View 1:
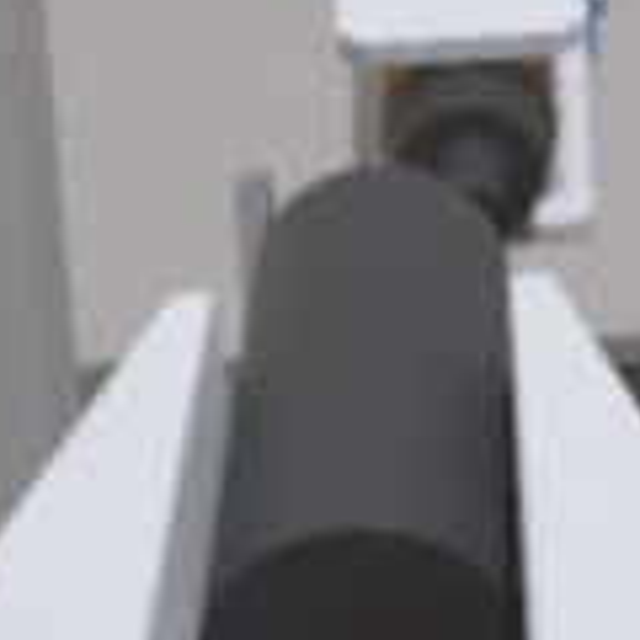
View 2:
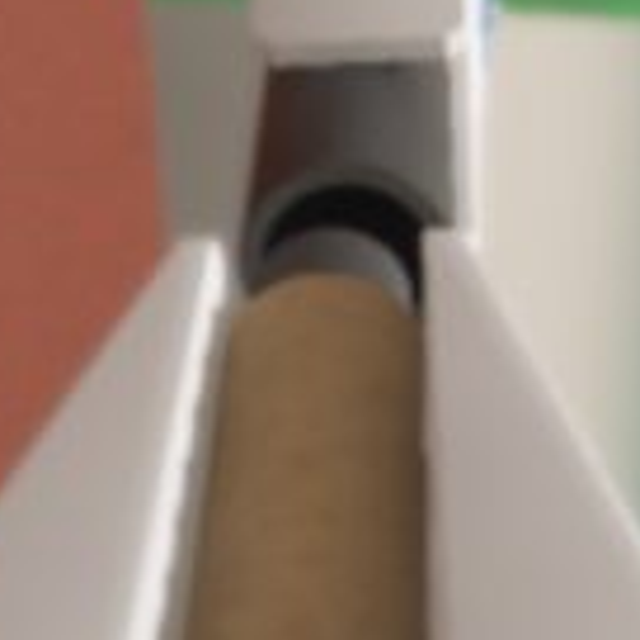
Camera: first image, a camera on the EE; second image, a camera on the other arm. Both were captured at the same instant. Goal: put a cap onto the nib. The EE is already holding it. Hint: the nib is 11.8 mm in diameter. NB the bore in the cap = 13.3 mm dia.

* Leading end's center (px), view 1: (381, 281)
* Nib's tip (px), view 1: (472, 209)
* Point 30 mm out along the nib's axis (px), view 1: (477, 418)
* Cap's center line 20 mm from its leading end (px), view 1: (374, 431)
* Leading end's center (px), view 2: (347, 262)
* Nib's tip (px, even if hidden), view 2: (333, 262)
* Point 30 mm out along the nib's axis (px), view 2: (344, 94)
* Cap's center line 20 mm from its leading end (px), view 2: (353, 152)
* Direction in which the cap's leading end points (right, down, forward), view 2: [0.02, 0.45, -0.89]
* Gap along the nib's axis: 11.6 mm
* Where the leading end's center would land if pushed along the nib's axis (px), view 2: (343, 337)
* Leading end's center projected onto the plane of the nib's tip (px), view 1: (385, 209)
